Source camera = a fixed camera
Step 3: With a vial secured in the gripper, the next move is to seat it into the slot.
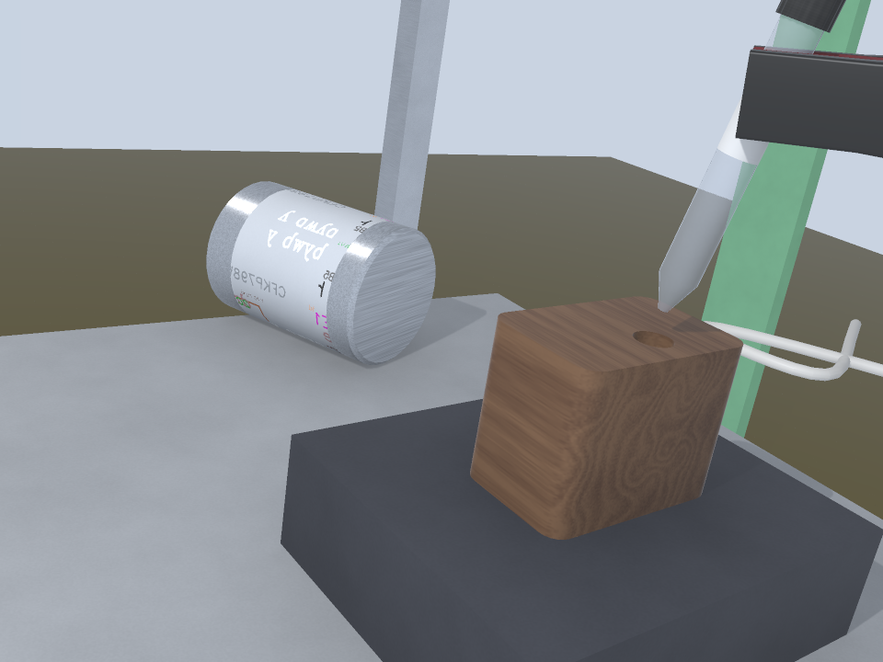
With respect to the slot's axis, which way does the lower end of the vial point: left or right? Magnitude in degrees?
Left, 11 degrees
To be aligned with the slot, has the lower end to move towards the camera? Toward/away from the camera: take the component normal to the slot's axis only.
Yes
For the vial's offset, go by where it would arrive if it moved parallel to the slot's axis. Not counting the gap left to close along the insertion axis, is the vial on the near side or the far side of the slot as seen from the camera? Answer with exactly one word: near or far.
far
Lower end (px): [662, 309]
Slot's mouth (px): [653, 339]
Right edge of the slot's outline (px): [674, 344]
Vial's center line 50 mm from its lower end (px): [743, 144]
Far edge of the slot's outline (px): [655, 332]
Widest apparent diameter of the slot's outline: 43 px
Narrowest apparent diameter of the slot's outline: 14 px
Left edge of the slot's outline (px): [632, 334]
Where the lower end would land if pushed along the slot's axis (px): [656, 336]
